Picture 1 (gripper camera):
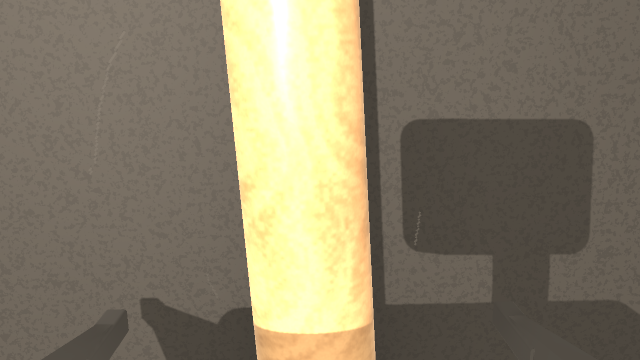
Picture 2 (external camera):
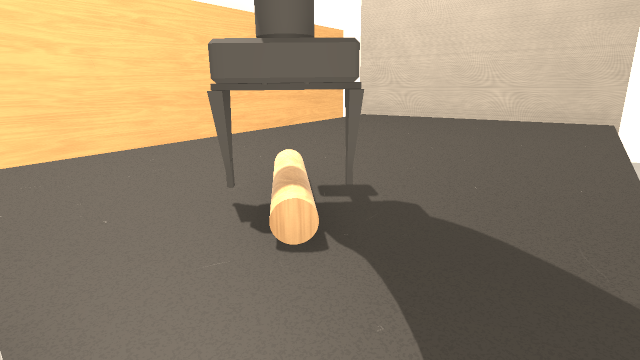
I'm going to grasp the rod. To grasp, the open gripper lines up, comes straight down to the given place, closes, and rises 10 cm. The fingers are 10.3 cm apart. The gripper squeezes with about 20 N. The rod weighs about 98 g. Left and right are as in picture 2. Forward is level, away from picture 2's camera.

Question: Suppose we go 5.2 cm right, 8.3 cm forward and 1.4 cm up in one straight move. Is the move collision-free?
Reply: No
